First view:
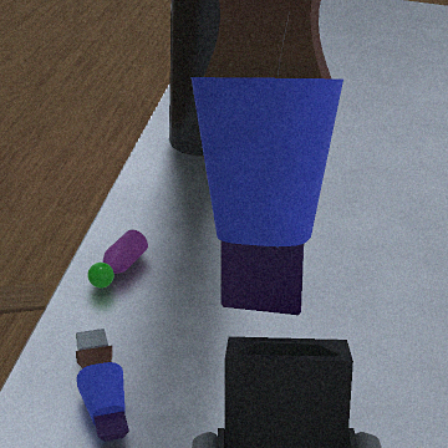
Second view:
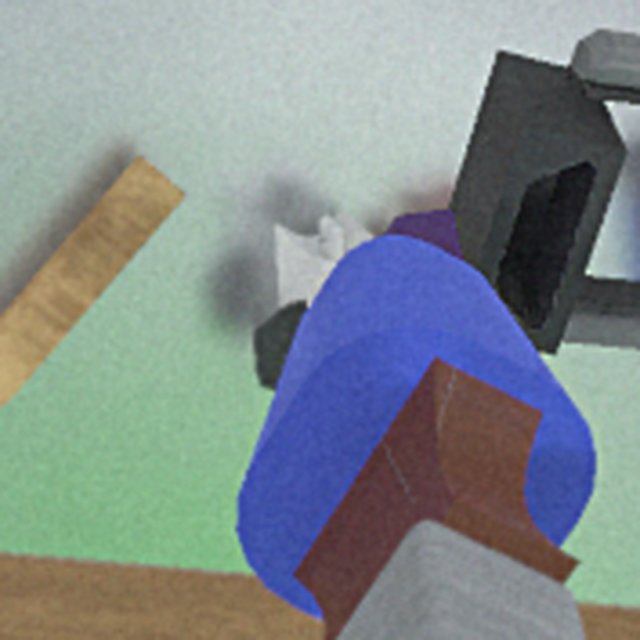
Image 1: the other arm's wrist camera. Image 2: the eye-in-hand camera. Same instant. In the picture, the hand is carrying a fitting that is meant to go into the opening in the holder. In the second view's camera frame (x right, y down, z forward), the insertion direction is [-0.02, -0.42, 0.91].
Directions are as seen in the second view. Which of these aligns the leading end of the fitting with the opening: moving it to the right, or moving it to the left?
Right
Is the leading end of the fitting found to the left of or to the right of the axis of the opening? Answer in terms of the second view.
Left
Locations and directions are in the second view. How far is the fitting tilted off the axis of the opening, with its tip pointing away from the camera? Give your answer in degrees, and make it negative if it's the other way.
0
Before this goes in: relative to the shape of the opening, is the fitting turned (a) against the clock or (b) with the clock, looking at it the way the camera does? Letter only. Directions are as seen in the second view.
b
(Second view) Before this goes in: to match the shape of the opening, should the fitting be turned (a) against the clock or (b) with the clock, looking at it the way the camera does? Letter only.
a
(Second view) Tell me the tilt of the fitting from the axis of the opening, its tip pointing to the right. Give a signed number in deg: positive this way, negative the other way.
0
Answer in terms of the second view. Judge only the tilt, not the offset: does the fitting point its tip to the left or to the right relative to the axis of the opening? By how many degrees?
0°
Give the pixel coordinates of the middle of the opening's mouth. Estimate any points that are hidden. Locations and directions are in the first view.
(288, 348)
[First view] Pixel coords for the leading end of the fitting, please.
(262, 307)
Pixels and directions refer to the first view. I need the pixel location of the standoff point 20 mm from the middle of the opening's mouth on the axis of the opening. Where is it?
(291, 239)
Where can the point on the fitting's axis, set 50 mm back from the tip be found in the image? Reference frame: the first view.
(269, 38)
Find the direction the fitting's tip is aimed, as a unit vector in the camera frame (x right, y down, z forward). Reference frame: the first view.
[-0.01, 0.95, 0.30]
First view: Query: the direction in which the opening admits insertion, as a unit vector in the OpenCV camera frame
[-0.01, 0.95, 0.31]
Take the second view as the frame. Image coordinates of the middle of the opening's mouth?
(540, 243)
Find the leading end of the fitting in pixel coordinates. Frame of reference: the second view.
(389, 267)
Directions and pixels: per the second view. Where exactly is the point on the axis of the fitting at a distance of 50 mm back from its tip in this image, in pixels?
(420, 541)
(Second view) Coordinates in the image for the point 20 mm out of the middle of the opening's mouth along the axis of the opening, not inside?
(568, 333)
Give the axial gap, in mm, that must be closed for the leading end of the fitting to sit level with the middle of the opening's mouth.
3 mm
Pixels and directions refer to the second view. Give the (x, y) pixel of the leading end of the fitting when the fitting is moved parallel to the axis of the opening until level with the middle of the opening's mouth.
(387, 255)
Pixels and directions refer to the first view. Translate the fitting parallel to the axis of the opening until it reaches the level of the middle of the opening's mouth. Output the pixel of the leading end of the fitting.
(262, 321)
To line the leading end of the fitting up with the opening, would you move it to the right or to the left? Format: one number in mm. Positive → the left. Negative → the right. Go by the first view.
-5
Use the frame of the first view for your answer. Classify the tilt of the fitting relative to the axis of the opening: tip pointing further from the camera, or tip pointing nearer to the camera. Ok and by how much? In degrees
0°
